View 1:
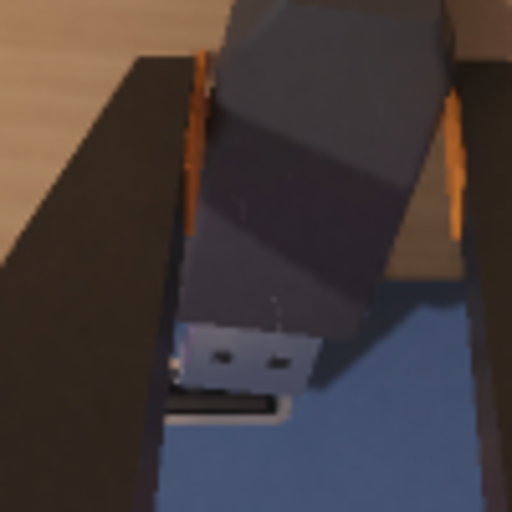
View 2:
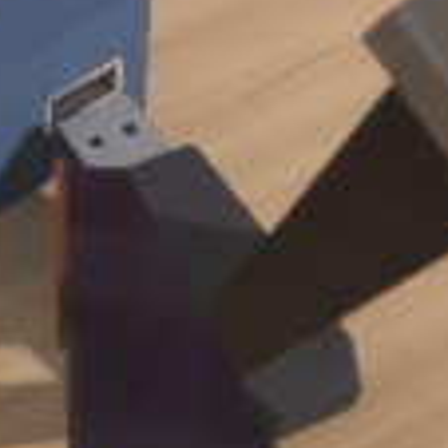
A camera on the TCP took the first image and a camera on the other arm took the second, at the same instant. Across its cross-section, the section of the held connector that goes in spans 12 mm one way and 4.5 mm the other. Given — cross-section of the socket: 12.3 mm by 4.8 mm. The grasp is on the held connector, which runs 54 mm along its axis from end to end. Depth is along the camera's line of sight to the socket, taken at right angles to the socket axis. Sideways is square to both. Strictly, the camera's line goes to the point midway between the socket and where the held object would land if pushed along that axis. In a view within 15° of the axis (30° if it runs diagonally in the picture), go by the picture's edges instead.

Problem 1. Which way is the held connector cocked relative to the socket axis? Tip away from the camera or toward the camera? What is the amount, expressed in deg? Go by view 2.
away, 1°
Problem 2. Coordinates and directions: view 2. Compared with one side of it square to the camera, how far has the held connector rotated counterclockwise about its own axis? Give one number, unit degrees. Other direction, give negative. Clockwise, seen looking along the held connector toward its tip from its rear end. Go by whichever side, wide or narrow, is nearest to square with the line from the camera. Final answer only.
-30
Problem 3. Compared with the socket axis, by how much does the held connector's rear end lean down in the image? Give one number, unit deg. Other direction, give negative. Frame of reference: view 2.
14
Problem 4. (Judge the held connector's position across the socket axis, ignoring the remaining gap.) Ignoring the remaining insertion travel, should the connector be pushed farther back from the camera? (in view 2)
Yes.
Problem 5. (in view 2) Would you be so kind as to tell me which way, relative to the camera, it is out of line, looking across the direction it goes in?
Toward the camera
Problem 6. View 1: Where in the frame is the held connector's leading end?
(240, 373)
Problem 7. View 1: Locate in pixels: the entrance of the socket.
(216, 391)
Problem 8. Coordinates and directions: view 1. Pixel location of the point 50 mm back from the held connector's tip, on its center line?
(349, 22)
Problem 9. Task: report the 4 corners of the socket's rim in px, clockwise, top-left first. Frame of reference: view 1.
(153, 368), (280, 368), (279, 414), (151, 413)
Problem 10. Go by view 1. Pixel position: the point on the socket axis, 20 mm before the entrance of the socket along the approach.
(208, 294)
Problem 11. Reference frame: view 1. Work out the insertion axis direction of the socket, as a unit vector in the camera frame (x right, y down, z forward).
[0.00, 0.56, 0.83]
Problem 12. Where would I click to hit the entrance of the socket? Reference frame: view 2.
(84, 96)
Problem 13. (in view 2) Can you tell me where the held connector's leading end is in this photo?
(89, 118)
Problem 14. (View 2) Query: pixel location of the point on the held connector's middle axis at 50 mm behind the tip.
(300, 390)
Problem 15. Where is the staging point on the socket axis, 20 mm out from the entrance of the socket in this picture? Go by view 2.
(187, 170)
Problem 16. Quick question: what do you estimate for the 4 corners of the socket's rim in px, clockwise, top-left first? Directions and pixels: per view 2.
(50, 102), (117, 64), (116, 90), (50, 129)
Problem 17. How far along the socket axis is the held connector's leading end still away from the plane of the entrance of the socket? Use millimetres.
3.7 mm
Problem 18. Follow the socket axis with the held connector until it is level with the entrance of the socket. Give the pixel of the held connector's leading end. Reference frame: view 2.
(70, 105)
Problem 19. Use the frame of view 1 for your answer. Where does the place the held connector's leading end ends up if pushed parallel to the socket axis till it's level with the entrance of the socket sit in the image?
(241, 389)
